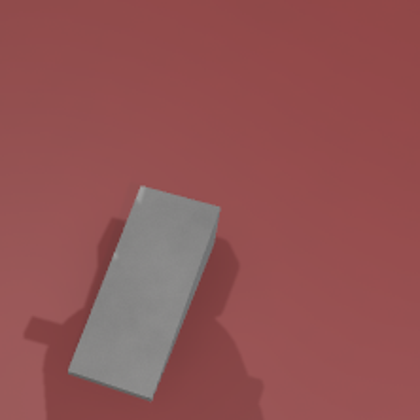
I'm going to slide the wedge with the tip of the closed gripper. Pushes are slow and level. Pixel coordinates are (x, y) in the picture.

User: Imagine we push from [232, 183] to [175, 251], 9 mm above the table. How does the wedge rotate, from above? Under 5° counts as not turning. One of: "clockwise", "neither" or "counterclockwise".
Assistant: neither
